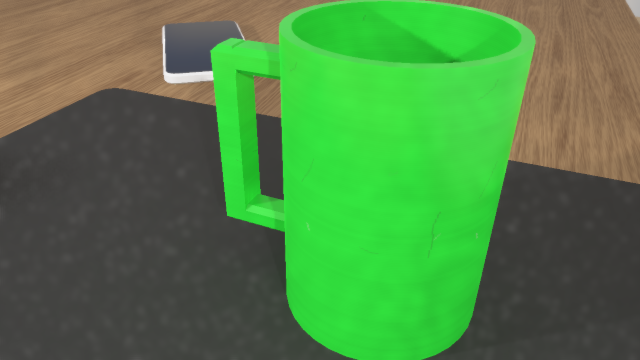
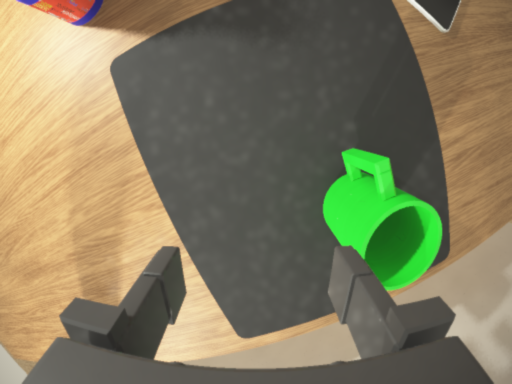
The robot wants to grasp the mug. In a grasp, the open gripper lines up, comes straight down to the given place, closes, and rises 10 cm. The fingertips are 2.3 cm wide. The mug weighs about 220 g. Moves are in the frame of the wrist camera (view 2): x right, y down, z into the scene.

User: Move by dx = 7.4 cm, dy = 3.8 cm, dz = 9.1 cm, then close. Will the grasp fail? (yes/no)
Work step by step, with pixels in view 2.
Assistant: Open fingertips: (305, 280) and (376, 274)
Their height above the table: 6.7 cm
Way in: a finger hits the mug at (405, 282).
Answer: yes

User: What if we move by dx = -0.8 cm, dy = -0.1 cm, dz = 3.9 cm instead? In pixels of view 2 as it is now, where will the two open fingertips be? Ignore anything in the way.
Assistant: (189, 249) and (299, 250)

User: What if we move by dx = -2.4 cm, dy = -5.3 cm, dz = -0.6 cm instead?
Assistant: (128, 154) and (281, 150)

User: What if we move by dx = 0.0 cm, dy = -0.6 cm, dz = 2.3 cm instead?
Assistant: (194, 247) and (319, 247)

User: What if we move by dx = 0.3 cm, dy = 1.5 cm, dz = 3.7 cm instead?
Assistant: (206, 275) and (316, 274)
